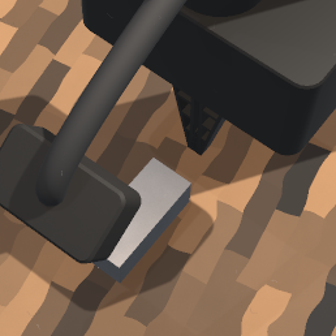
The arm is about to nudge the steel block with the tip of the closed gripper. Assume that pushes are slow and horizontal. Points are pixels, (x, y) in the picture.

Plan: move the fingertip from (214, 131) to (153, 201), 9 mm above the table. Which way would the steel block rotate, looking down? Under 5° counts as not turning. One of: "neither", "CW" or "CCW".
neither
